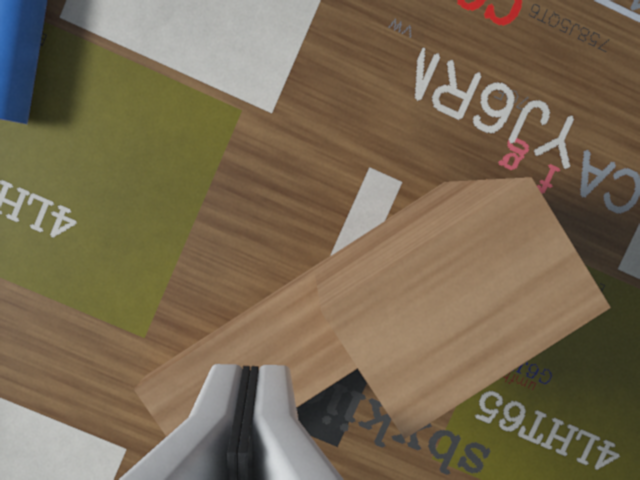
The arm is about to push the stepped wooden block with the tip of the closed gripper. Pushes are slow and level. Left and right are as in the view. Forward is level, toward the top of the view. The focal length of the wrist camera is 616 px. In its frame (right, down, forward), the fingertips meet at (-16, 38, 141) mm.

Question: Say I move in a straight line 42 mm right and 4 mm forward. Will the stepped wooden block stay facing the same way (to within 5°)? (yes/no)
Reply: no

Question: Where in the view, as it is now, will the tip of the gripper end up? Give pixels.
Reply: (434, 388)
